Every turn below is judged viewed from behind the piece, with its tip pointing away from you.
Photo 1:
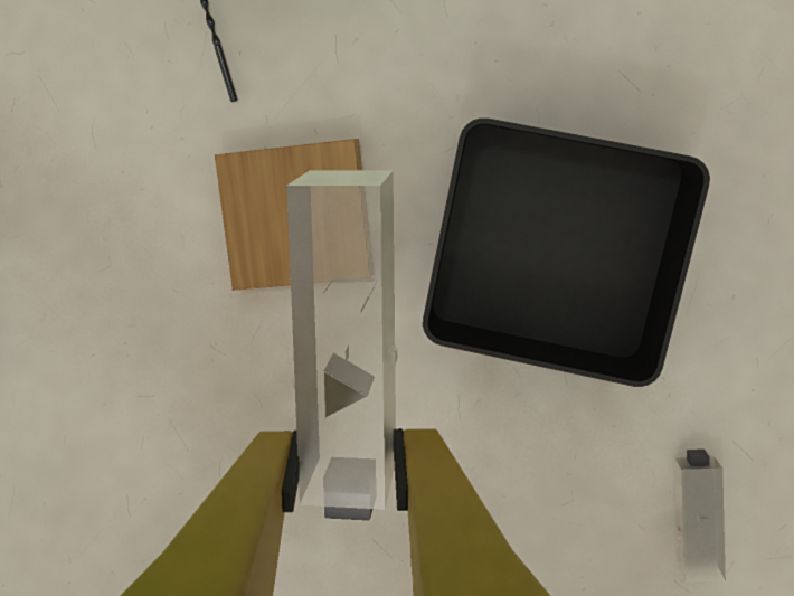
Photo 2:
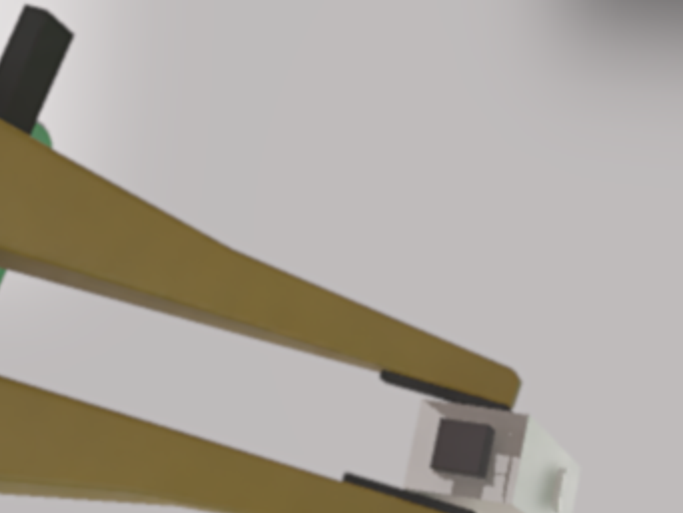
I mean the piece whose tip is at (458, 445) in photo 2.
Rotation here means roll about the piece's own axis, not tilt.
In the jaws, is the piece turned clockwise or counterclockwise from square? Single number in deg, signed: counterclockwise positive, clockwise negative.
-8

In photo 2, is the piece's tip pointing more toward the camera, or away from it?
Toward

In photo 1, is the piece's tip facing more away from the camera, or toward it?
Away
